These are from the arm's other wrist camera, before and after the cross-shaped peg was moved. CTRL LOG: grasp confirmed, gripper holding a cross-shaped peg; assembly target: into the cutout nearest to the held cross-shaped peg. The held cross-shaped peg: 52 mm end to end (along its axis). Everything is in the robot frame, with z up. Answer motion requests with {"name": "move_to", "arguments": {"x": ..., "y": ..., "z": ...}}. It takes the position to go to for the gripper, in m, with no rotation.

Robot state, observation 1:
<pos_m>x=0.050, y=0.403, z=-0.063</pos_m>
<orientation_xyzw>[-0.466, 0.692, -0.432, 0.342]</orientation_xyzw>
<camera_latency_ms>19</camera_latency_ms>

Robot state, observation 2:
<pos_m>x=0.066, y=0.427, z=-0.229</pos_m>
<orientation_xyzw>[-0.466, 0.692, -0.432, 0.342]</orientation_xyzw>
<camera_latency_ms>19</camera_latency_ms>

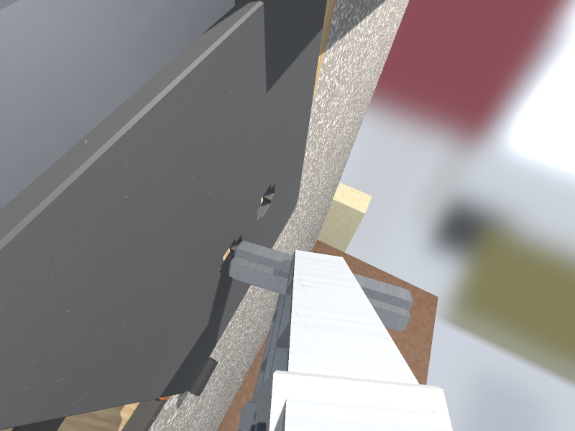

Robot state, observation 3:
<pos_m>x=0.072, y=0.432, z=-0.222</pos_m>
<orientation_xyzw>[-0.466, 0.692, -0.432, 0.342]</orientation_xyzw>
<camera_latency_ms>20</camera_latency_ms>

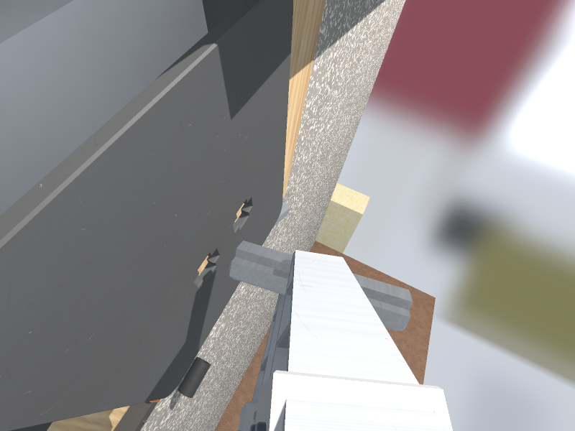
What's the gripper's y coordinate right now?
0.432 m
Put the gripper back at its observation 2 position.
{"name": "move_to", "arguments": {"x": 0.066, "y": 0.427, "z": -0.229}}
